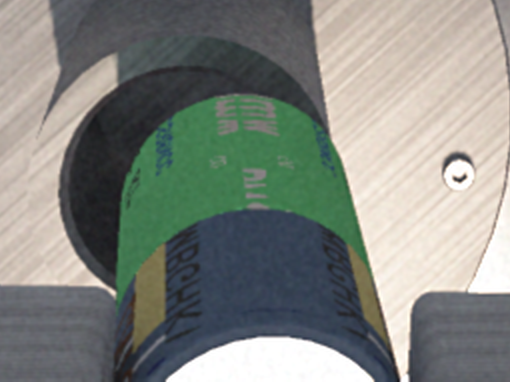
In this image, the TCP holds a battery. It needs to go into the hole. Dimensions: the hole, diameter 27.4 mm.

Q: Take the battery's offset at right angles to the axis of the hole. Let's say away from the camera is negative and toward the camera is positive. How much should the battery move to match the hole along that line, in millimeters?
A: -1.7 mm
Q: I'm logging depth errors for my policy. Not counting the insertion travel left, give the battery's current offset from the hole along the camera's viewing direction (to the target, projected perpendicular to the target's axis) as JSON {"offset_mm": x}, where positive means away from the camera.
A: {"offset_mm": -1.7}
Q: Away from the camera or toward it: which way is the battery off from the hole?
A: toward
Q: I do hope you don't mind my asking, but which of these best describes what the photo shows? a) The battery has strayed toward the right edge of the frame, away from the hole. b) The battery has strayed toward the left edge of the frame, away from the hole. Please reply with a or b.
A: a
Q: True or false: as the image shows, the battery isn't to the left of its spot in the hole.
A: True
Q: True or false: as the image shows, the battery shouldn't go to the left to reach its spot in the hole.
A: False
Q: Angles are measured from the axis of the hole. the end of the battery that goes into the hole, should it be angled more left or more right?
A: right
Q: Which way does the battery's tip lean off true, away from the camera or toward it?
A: Toward
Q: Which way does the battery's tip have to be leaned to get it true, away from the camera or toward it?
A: Away
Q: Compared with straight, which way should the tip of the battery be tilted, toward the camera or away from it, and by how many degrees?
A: Away from the camera, 2°
